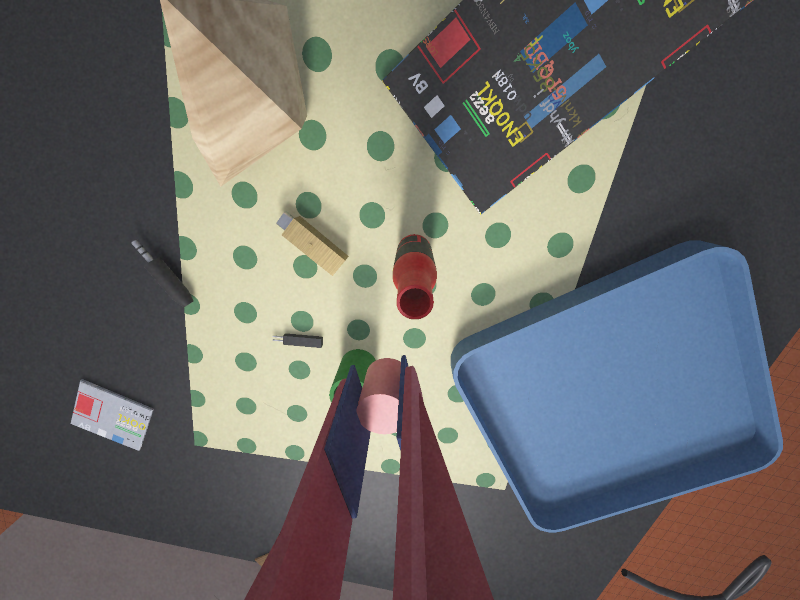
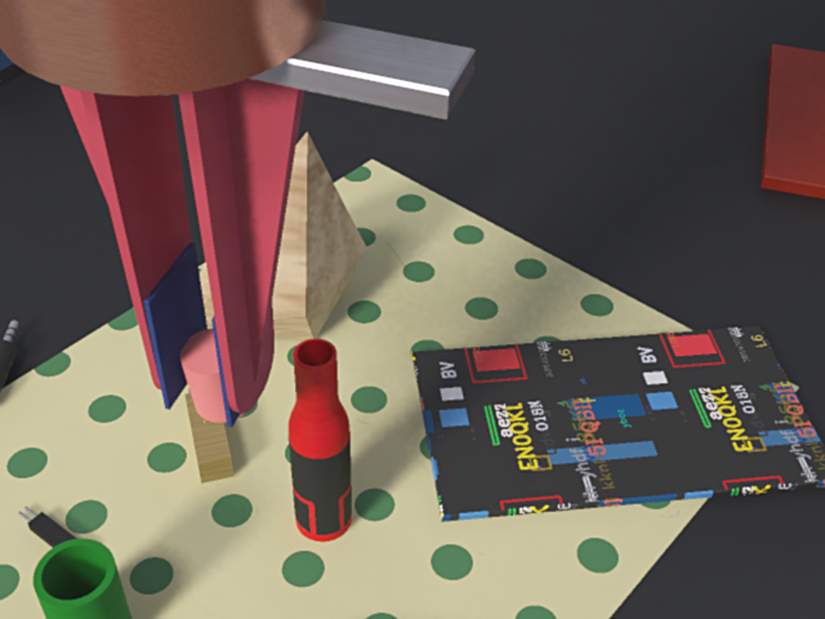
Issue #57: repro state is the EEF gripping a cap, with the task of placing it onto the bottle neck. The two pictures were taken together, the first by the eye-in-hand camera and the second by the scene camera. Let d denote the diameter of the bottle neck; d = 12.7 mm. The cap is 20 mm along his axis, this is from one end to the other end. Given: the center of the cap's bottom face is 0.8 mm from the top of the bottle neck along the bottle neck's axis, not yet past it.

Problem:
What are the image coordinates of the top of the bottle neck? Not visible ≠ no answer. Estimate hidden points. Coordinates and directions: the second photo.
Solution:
(315, 353)
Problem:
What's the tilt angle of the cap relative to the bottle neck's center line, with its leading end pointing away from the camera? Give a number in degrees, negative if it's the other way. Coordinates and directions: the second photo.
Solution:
2
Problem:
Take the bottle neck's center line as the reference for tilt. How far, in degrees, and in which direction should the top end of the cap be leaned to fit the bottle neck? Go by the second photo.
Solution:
5° to the right
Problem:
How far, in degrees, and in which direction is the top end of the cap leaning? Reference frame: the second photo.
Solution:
5° to the left
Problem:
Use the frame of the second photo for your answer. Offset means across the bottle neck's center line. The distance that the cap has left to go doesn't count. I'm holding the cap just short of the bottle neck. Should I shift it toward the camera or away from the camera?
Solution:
I should shift it away from the camera.
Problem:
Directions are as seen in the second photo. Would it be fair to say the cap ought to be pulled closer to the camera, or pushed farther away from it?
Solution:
pushed
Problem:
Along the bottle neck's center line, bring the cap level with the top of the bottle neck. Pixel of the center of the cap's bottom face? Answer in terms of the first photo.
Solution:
(388, 375)
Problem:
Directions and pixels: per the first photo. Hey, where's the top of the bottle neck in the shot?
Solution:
(415, 302)
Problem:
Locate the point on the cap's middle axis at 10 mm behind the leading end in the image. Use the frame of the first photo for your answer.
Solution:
(385, 394)
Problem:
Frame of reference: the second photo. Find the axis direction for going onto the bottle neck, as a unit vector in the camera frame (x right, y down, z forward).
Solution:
[-0.03, 0.73, 0.68]
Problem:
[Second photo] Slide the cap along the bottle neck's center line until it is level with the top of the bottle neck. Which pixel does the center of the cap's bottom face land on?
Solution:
(225, 401)
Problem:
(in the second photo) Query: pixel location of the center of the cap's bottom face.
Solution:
(225, 399)
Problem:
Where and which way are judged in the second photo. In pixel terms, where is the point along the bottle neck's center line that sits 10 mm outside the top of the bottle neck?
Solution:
(313, 327)
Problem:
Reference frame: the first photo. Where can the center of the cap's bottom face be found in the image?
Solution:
(388, 376)
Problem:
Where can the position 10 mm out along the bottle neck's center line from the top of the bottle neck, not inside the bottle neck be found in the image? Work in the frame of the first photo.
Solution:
(415, 314)
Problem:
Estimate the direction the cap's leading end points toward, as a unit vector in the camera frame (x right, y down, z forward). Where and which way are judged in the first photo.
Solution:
[0.08, -0.42, 0.90]
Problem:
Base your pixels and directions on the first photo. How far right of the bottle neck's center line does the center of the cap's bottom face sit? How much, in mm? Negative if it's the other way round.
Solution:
-7.4
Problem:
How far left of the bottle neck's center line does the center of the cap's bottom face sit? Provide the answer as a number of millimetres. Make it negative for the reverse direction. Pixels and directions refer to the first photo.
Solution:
7.4
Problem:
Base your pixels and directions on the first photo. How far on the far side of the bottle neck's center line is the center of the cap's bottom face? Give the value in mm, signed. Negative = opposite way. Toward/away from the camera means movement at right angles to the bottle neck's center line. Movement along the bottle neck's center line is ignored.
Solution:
29.0
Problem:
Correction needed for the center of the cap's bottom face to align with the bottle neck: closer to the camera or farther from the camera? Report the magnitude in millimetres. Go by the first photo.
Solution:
29.0 mm closer
